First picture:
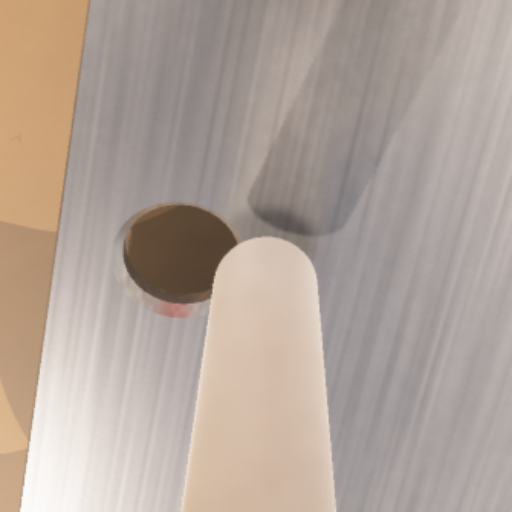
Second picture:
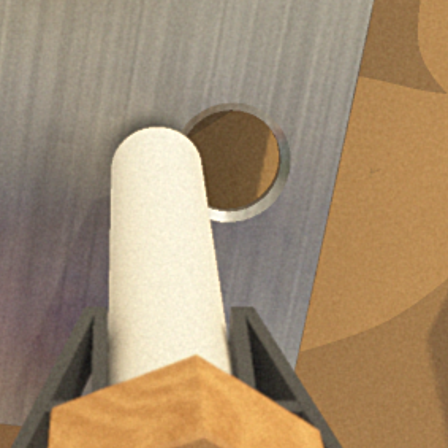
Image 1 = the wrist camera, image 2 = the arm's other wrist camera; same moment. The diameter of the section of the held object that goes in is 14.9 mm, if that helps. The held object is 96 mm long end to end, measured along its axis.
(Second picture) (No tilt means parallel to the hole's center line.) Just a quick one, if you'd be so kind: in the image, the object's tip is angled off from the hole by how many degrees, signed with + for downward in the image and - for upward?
-12°
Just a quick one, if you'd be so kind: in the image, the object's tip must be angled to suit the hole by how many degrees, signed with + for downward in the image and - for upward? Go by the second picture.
+12°
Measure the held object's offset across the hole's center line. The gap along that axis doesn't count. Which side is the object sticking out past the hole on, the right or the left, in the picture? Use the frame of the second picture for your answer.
left
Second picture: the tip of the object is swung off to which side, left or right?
right
